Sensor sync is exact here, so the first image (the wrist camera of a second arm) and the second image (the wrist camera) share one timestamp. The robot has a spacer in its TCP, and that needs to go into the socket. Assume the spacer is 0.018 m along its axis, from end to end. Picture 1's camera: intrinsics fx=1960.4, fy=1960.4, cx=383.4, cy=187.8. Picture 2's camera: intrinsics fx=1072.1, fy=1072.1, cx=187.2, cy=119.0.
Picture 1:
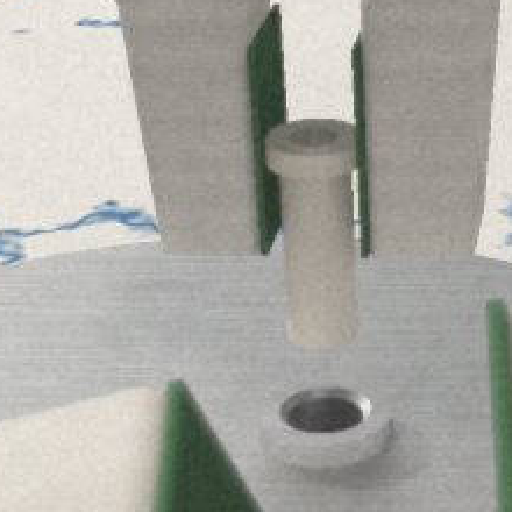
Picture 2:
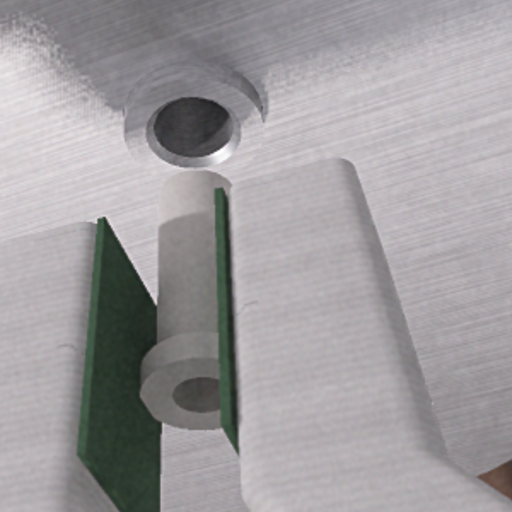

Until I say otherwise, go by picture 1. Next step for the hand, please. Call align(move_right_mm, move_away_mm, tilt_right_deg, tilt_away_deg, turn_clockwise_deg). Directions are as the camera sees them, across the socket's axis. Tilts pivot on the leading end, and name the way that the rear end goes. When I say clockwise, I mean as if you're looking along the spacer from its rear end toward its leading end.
align(-0.2, 0.0, 0, 1, 0)
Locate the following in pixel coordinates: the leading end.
(323, 332)
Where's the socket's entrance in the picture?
(325, 409)
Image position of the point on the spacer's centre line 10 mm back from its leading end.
(318, 228)
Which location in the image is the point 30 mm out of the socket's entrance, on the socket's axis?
(307, 91)
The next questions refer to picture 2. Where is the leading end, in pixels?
(197, 197)
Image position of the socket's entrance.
(193, 133)
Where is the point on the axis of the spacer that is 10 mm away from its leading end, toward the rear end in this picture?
(199, 296)
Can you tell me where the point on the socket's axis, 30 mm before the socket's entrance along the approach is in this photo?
(197, 448)
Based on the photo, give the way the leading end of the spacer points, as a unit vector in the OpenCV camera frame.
[-0.01, -0.66, 0.75]
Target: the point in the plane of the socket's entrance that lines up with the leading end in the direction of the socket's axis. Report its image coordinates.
(196, 132)
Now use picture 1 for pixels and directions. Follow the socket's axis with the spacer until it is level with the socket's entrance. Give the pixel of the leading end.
(327, 409)
